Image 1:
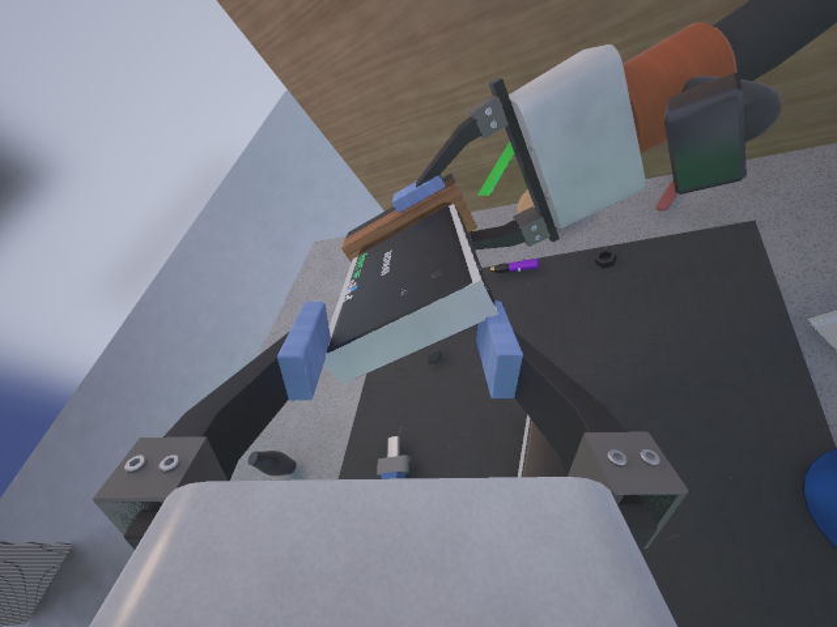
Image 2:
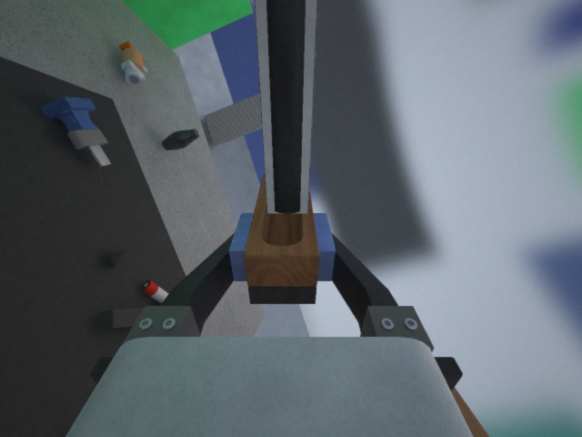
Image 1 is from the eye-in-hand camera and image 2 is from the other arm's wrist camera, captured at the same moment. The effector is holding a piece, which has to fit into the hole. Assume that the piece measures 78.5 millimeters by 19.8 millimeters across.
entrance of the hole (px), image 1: (408, 238)

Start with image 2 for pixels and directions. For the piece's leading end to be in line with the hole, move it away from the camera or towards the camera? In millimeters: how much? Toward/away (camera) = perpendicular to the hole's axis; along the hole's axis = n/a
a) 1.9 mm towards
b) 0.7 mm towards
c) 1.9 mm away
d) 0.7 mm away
c
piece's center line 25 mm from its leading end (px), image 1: (408, 258)
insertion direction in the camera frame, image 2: [0.00, 0.84, 0.55]
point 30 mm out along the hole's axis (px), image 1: (408, 254)

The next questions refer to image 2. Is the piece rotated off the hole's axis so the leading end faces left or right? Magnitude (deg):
0°
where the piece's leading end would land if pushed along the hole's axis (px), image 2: (288, 206)
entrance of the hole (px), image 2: (283, 204)
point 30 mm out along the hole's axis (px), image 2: (283, 157)

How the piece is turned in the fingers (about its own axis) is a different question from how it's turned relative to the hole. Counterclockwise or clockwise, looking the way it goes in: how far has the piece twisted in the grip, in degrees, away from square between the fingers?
counterclockwise, 29 degrees

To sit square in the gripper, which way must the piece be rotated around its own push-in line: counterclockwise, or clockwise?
It must be rotated clockwise, by 29 degrees.
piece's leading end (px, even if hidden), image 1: (408, 243)
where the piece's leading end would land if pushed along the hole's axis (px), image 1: (408, 233)
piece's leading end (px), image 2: (288, 178)
